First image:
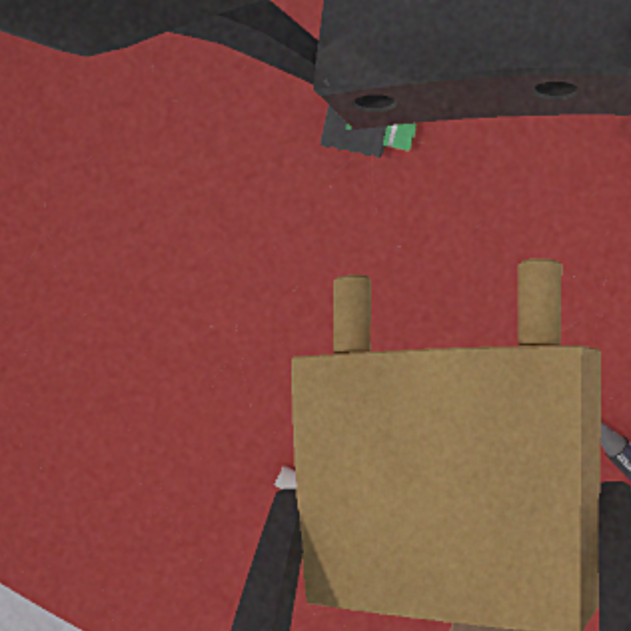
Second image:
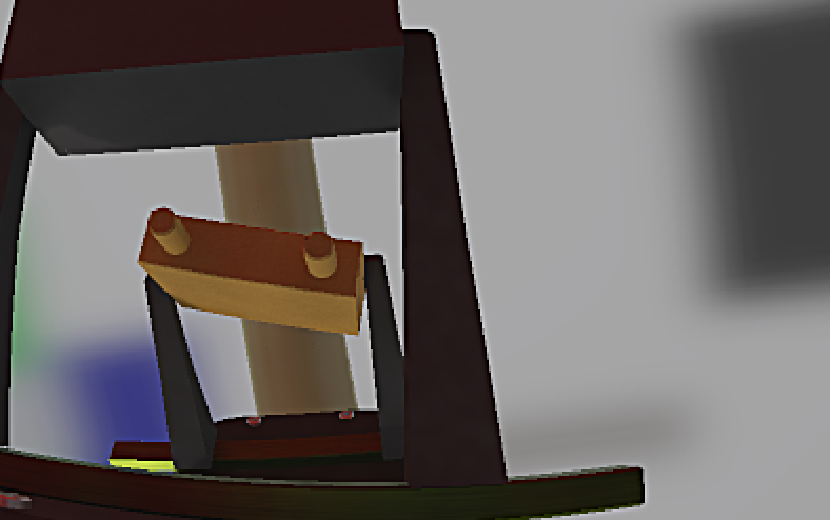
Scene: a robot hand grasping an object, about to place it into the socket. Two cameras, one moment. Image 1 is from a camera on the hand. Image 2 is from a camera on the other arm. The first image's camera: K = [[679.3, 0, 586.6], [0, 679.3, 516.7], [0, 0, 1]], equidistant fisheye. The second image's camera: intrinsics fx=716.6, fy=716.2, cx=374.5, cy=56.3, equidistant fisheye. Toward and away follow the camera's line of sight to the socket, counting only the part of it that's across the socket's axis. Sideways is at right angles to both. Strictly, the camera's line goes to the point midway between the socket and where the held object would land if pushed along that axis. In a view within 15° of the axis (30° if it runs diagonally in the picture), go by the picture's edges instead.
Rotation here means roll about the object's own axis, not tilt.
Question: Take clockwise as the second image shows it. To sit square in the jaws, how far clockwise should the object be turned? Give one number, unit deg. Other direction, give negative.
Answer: -12.8

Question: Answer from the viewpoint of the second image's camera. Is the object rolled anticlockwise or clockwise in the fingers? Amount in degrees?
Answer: Clockwise, 12.8°

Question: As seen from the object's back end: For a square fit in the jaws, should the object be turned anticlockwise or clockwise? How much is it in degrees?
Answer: Clockwise, 12.8°
